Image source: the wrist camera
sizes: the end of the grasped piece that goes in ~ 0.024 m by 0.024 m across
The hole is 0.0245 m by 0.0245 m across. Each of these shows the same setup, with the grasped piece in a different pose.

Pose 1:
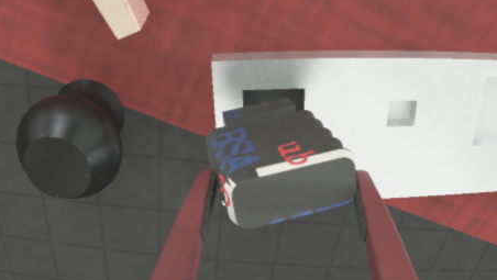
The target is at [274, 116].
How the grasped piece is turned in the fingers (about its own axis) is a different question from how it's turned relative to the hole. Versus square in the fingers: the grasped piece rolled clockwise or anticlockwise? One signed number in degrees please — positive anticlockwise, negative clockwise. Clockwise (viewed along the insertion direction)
6
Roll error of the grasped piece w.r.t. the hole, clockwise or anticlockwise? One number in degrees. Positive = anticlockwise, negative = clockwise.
5
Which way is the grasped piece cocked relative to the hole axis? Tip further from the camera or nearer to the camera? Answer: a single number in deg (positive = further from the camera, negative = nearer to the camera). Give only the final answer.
6
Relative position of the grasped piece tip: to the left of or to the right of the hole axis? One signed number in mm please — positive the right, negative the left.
-6

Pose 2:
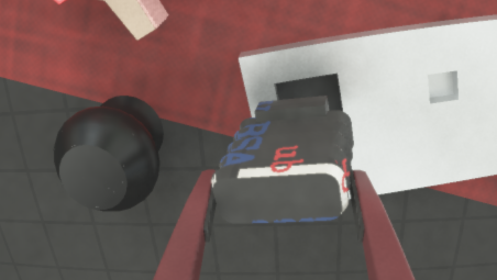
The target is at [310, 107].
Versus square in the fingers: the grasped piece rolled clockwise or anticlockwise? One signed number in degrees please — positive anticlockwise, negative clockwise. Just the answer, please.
10
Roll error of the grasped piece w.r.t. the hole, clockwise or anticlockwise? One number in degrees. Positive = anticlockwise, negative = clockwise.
-1
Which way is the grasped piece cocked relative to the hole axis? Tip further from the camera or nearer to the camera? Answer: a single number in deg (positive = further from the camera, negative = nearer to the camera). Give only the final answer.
-3
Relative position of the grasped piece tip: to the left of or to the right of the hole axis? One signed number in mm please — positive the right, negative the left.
-5

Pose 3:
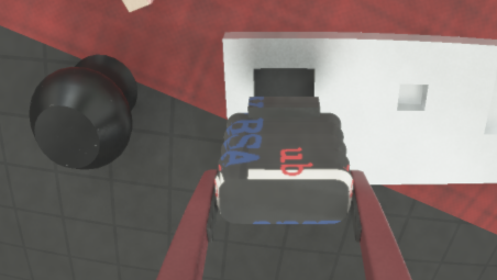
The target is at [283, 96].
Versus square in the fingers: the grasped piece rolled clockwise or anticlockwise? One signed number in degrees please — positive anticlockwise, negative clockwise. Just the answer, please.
0
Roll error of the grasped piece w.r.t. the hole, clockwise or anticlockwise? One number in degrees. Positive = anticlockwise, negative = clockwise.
0
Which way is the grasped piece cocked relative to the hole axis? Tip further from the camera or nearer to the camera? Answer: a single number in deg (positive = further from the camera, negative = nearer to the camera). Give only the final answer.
0
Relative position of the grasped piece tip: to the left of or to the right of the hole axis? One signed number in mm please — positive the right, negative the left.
0

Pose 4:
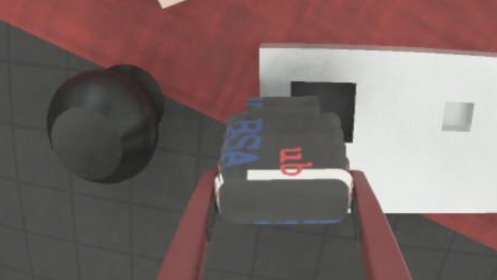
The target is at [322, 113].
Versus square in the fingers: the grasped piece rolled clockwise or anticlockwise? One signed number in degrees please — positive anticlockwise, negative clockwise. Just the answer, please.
1
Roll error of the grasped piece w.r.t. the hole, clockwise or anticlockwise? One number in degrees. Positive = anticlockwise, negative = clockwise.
1
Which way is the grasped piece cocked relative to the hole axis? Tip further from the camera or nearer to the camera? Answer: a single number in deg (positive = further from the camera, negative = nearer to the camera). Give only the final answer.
-7
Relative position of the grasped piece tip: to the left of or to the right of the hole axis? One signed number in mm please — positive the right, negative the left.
-14

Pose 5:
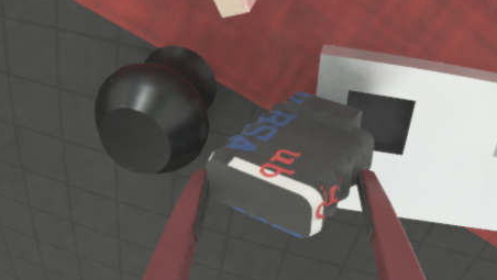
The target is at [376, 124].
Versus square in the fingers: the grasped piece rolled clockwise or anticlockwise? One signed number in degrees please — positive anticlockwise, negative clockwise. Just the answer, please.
-1
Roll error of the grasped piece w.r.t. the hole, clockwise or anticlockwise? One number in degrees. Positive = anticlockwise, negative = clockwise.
3
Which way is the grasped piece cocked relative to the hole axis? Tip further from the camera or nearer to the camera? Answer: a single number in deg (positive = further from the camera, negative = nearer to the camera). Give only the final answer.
2
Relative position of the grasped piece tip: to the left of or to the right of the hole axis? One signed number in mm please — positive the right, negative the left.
-17

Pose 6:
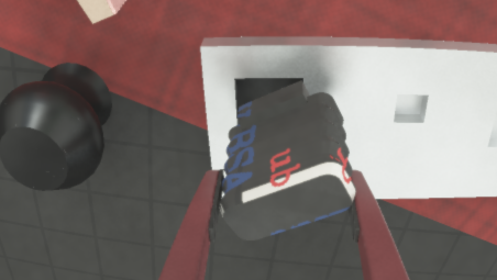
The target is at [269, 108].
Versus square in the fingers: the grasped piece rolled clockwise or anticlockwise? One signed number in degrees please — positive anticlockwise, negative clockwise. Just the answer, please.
26
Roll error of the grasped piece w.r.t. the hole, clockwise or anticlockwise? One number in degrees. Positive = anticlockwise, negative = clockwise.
26
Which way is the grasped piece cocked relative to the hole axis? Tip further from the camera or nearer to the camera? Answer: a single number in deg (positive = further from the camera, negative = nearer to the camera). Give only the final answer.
-5
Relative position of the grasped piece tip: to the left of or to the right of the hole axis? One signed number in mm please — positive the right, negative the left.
6

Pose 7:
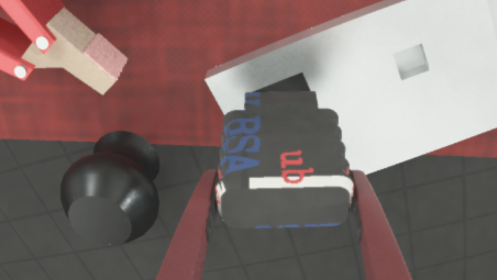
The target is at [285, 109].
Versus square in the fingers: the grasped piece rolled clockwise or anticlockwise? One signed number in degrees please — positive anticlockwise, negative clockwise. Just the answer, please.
0
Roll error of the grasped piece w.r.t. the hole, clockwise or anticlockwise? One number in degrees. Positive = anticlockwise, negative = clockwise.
-23
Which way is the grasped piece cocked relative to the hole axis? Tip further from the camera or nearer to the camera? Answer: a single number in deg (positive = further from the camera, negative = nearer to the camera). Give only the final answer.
-5
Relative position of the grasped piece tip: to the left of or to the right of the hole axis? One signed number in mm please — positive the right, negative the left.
-2

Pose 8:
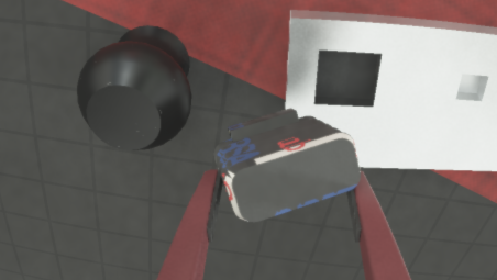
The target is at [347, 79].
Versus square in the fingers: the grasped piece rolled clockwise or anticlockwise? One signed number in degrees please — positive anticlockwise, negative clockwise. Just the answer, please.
15
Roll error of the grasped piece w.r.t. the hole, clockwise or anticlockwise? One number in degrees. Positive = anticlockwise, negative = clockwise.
15
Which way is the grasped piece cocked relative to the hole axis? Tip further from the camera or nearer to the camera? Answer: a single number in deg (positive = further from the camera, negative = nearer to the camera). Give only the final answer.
24
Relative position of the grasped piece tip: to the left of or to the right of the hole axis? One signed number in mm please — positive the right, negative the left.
-32
